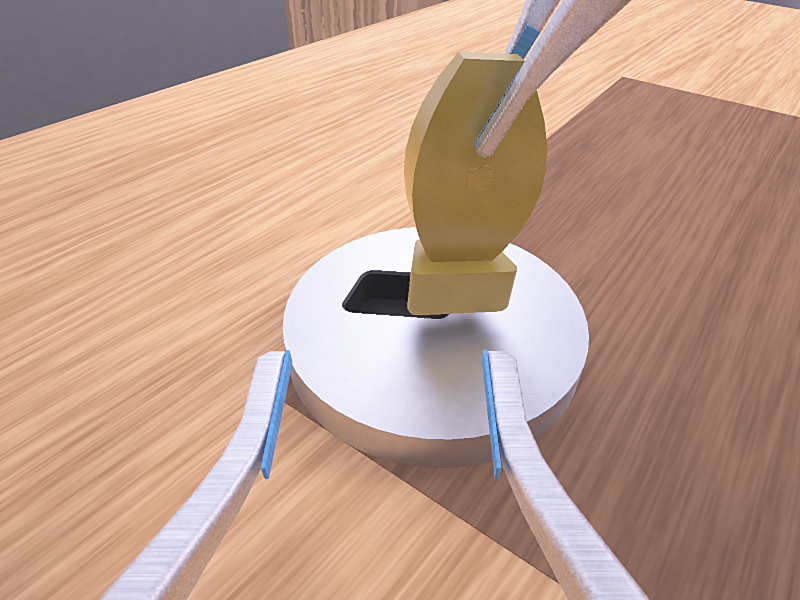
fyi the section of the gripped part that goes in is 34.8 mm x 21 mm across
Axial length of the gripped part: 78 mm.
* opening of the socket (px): (398, 292)
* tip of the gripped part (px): (452, 295)
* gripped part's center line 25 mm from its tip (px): (462, 233)
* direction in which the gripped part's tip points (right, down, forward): [-0.08, 0.78, 0.62]
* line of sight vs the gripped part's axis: 53 degrees
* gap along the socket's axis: 8.6 mm
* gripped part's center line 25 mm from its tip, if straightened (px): (458, 235)
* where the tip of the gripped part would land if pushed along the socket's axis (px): (450, 313)

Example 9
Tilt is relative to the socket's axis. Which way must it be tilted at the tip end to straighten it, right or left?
right

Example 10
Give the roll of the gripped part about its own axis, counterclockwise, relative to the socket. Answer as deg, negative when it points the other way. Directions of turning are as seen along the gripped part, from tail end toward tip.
14

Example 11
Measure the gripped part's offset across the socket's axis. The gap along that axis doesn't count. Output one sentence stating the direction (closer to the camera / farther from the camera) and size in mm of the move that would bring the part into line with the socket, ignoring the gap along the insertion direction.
Move it 9.8 mm farther from the camera.

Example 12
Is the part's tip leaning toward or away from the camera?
It's leaning toward the camera.

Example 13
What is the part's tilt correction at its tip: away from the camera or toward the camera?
The tip needs 4° away from the camera.
